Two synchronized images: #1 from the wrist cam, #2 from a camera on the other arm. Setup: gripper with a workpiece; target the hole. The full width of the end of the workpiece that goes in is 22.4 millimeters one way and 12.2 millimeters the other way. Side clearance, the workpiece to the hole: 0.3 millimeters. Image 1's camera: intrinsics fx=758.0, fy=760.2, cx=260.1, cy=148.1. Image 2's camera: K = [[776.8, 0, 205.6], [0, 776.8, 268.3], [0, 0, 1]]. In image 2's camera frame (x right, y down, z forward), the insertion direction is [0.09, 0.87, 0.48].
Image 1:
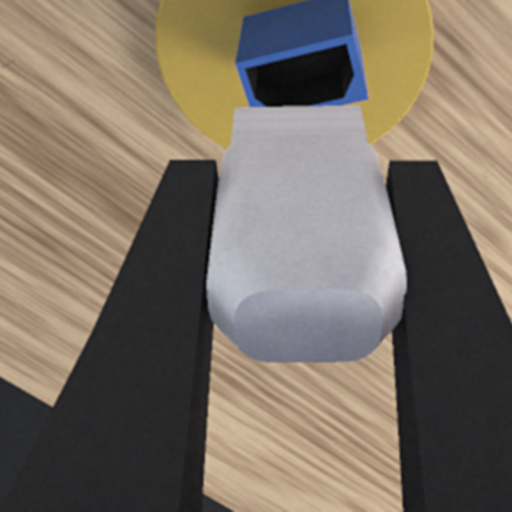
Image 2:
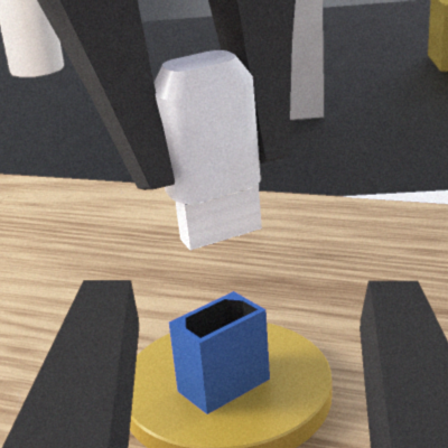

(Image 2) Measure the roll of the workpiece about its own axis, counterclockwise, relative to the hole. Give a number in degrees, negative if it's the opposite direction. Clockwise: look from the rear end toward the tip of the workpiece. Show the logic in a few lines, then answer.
Across its tip, its midline runs from [182, 241] to [252, 220]
Matched to the hole, that would run from [187, 245] to [247, 217]
So it's rolled about 15° clockwise
Answer: -15
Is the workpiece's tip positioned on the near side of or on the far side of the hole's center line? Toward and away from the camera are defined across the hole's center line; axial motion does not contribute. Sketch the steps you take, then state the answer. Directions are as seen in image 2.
Image 2: tip at [218, 231], hole at [217, 315]
Image 1: tip at [297, 135], hole at [302, 81]
Let g be the gap along the axis, d the offset away from image 2's camera, and s the offset to the right in image 2
s ≈ 2.5 mm
In image 2 it looks 24.4 mm out along the axis: 0.85 g + 0.53 d = 24.4
In image 1 it looks 9.9 mm out along the axis: 0.44 g + 0.84 d - 0.32 s = 9.9
Solving: g = 30.8 mm, d = -3.4 mm
Answer: near side
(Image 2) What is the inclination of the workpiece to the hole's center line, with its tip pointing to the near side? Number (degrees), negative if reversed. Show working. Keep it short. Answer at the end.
If it were straight, the workpiece would be seen about 64° from end-on
It's seen about 61° from end-on
Its rear end leans 64 - 61 = 3° to the near side, so its tip points to the far side
Answer: -3
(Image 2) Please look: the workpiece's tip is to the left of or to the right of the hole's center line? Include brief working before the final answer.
Tip at [218, 231], hole at [217, 315]
Gap along the axis ≈ 31.3 mm
Pushed straight in, it lands at [225, 321]
Its miss has a component of 7.9 px right
Scale that way ≈ 3.21 px/mm
Offset = 7.9 / 3.21 = 2.5 mm
Answer: right
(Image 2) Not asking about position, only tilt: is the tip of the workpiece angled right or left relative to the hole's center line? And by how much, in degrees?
right, 1 degree
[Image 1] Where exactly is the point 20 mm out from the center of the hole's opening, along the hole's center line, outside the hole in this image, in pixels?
[302, 126]
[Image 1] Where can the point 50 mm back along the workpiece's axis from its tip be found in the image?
[308, 326]
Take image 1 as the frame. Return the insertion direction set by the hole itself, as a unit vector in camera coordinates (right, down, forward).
[0.05, -0.52, 0.85]
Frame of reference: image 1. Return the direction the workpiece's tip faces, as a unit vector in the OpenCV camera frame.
[0.01, -0.49, 0.87]
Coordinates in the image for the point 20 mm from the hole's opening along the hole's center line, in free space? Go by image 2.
[212, 259]
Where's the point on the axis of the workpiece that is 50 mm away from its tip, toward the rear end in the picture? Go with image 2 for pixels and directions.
[199, 61]
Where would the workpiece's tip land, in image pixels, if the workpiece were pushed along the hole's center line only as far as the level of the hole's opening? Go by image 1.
[298, 63]
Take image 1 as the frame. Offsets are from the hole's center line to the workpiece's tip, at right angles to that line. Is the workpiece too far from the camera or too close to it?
Too close to the camera, by 4.5 mm.
